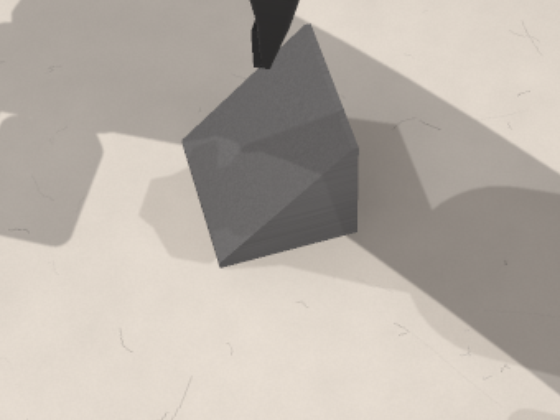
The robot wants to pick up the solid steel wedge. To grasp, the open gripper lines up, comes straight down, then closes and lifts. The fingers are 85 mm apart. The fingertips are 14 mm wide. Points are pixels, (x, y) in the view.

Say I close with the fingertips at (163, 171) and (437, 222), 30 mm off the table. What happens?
It slips out of the fingers as they lift.
